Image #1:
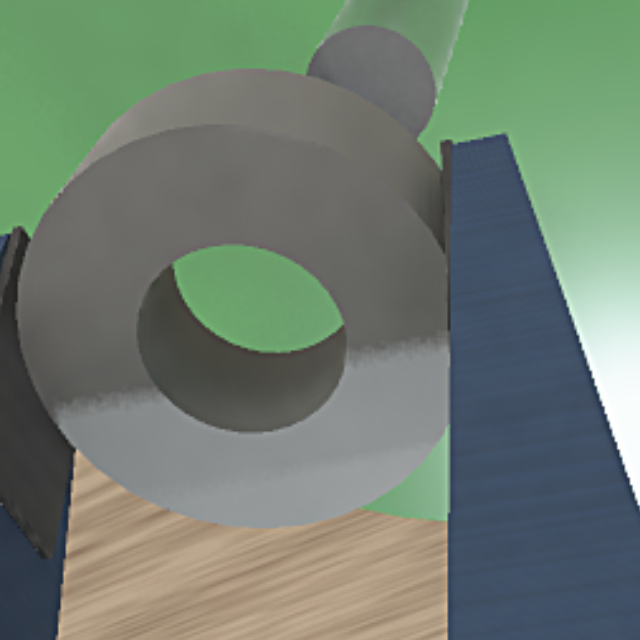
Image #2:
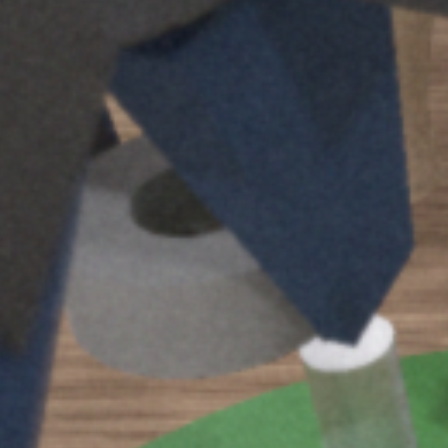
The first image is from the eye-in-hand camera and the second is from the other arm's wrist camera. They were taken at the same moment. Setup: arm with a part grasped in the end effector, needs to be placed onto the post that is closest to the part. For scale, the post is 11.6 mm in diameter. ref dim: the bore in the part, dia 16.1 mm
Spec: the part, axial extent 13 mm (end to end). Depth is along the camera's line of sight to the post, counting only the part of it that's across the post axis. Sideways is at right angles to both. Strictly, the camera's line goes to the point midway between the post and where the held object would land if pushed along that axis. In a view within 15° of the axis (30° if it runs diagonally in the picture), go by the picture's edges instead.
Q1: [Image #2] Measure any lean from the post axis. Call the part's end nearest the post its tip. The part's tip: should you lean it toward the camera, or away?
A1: toward
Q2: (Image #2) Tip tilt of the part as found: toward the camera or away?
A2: As found, the tip is tilted 2° away from the camera.
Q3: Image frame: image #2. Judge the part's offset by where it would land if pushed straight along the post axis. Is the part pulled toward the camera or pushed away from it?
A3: pulled
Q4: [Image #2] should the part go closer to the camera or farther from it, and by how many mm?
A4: farther from the camera, 0.7 mm
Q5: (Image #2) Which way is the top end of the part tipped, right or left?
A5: It's tipped right.
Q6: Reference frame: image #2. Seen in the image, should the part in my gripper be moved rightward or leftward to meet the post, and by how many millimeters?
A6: Rightward, 13.2 mm
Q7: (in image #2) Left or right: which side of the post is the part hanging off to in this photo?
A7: left
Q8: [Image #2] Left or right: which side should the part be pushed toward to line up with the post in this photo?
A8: right
